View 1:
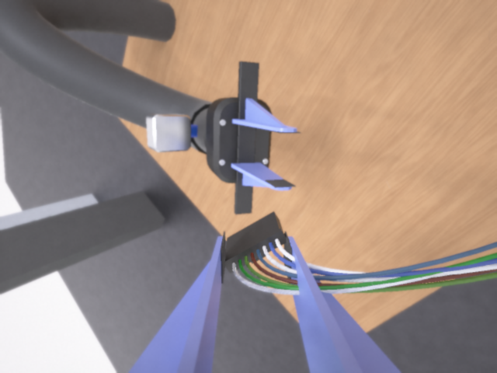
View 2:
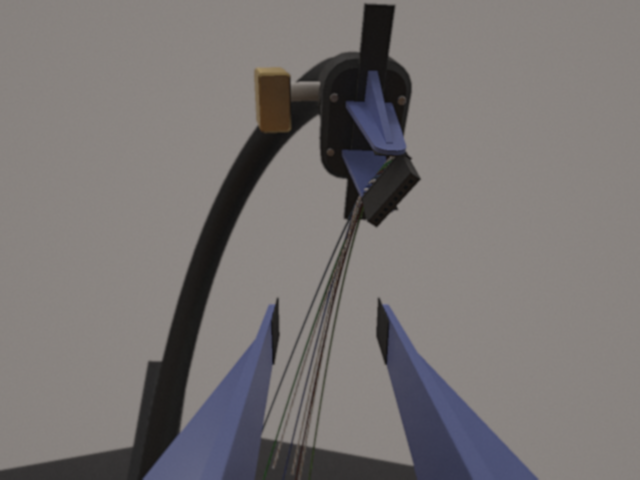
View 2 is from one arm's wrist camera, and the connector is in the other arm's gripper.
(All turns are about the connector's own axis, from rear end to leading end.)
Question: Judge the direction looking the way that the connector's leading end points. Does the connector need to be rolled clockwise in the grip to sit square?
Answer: yes
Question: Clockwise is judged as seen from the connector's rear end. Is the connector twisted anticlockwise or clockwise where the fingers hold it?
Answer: anticlockwise
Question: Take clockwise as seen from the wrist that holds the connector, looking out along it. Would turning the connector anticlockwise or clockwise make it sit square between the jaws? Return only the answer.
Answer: clockwise
